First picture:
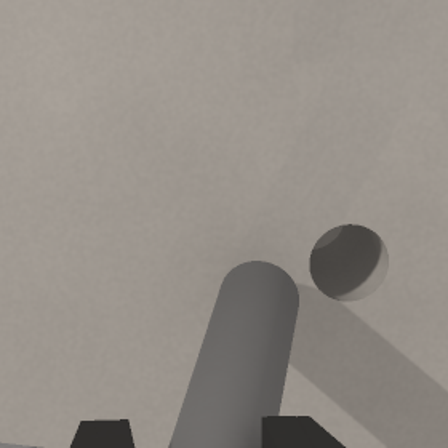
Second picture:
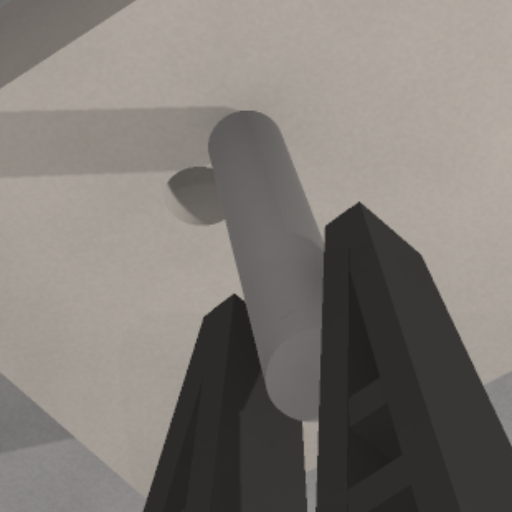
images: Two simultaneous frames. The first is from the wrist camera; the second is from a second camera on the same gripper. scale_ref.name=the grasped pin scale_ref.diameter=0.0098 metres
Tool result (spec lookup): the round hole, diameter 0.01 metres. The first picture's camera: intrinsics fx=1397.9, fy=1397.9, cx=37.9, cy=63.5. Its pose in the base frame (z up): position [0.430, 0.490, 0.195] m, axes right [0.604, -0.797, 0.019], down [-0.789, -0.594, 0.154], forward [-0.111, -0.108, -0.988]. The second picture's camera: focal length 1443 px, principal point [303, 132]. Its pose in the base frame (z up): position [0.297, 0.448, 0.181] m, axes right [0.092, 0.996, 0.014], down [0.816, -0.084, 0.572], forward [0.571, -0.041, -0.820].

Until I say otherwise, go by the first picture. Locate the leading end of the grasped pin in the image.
[259, 298]
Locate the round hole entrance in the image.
[349, 263]
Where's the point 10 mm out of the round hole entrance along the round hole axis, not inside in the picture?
[369, 288]
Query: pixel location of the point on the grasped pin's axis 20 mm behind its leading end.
[241, 369]
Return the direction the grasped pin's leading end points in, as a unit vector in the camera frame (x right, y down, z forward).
[0.25, -0.24, 0.94]
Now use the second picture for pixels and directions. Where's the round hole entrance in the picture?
[201, 196]
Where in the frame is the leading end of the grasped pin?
[245, 145]
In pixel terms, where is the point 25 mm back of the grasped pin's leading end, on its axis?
[270, 224]
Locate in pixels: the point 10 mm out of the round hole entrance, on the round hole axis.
[197, 243]
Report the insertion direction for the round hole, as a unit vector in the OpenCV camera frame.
[-0.01, -0.57, 0.82]
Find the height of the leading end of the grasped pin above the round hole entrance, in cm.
0.3 cm
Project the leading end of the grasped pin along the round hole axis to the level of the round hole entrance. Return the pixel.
[246, 132]
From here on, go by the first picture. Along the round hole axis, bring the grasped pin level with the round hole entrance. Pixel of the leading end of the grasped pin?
[254, 290]
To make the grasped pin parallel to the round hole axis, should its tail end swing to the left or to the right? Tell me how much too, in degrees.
Right, 15.5 degrees
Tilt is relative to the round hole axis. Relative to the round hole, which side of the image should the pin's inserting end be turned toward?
Left
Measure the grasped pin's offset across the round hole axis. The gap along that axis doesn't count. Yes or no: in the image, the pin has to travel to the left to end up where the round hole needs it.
No
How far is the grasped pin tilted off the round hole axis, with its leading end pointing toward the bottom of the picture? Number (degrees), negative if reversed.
-5.2
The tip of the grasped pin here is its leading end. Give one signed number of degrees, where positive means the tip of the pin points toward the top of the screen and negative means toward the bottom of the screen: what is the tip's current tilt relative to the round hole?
5.2
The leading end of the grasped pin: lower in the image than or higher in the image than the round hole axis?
Lower
